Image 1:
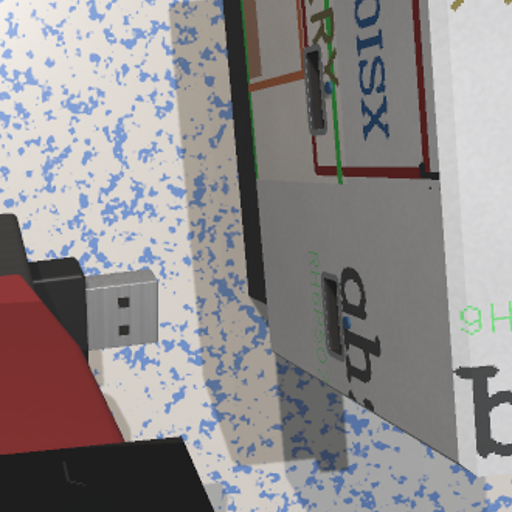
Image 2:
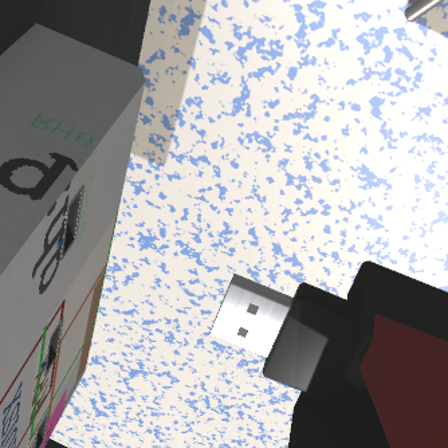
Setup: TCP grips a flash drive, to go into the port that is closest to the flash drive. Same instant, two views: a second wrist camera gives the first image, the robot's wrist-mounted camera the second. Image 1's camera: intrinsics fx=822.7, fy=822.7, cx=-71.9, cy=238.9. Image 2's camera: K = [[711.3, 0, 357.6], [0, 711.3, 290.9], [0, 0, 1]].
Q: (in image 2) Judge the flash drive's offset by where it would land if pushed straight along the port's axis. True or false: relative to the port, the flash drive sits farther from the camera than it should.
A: True
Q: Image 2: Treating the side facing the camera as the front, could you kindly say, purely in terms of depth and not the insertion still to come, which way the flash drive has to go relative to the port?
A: Toward the front
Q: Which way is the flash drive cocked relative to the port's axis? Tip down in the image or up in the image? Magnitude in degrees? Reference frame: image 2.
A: Up, 1°
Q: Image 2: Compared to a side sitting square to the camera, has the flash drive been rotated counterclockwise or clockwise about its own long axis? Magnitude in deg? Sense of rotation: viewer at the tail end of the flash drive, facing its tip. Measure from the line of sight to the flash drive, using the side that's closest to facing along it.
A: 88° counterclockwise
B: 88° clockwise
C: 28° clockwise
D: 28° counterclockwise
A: D
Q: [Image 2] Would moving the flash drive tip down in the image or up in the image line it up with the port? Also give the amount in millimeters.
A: Up, 4 mm
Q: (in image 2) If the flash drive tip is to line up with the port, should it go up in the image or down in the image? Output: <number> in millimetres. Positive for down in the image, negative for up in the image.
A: -4
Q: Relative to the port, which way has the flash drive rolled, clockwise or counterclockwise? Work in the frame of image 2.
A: Clockwise
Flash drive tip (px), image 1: (154, 305)
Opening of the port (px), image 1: (333, 316)
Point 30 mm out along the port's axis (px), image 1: (152, 336)
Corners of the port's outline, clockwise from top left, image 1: (323, 277), (337, 281), (343, 356), (329, 349)
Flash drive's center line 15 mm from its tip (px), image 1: (65, 316)
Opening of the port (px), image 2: (72, 223)
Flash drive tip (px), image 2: (221, 304)
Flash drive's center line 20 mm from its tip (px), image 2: (319, 343)
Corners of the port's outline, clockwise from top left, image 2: (82, 188), (74, 238), (62, 256), (69, 206)
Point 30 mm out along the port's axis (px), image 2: (233, 285)
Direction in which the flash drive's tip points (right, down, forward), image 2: [-0.91, -0.38, -0.15]
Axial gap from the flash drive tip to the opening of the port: 29 mm
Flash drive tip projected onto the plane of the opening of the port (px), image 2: (67, 245)
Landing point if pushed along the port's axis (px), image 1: (332, 285)
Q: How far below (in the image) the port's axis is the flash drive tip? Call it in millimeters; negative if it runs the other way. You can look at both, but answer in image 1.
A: -5
